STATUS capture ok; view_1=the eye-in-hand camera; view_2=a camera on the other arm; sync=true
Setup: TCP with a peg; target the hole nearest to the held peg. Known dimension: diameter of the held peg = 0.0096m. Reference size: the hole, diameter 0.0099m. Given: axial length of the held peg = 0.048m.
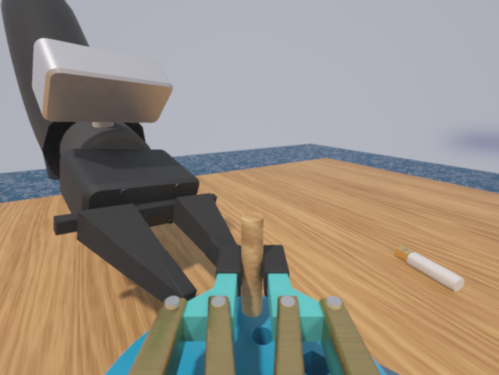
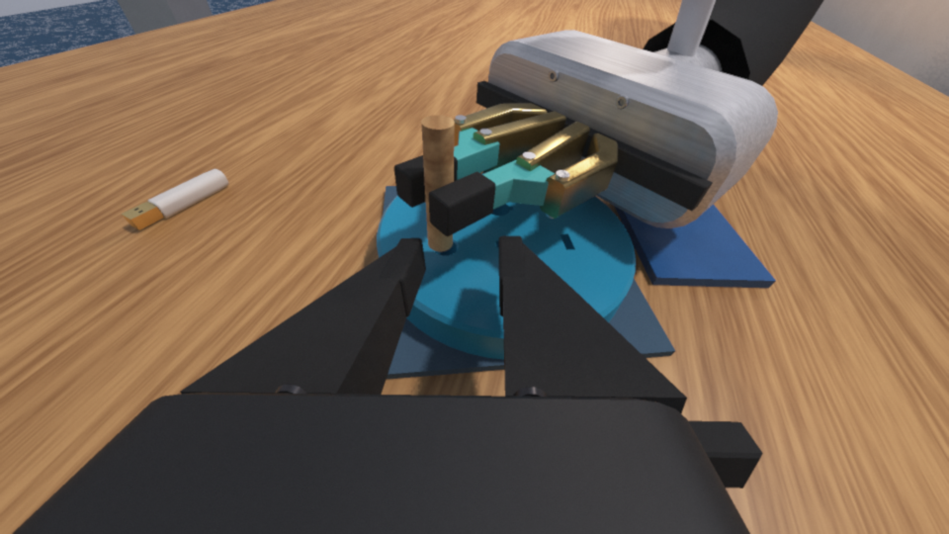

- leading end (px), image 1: (252, 309)
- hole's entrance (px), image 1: (262, 334)
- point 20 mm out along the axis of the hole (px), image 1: (262, 298)
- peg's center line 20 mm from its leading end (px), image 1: (252, 273)
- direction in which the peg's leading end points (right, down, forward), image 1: [0.00, 0.96, 0.29]
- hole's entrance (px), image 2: (445, 246)
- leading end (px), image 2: (440, 243)
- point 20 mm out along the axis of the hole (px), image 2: (445, 207)
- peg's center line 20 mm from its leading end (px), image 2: (439, 200)
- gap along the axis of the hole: 8.7 mm
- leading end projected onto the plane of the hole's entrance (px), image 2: (440, 258)
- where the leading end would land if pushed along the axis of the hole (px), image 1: (251, 324)
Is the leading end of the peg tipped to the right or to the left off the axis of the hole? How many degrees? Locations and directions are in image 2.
0°
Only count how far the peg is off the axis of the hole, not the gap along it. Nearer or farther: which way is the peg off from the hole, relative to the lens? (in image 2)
Nearer
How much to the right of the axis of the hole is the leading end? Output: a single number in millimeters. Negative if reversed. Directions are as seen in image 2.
-2.0
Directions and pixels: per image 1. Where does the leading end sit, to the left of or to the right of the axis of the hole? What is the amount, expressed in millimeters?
4.8 mm left
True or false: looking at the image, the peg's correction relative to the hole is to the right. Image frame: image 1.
True
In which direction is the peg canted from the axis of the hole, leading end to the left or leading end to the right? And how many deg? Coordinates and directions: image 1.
0°
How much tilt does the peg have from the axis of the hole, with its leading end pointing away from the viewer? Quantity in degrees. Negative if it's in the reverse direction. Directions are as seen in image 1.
0
